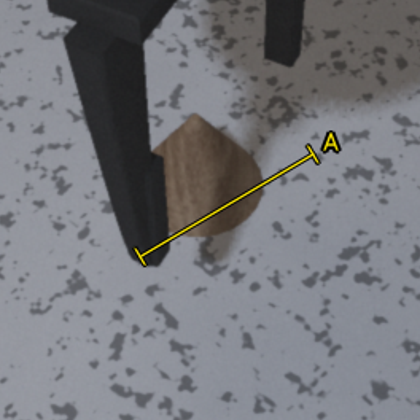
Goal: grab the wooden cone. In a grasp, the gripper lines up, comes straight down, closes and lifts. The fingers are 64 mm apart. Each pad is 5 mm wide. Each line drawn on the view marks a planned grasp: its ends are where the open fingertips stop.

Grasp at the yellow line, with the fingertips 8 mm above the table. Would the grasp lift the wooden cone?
No.
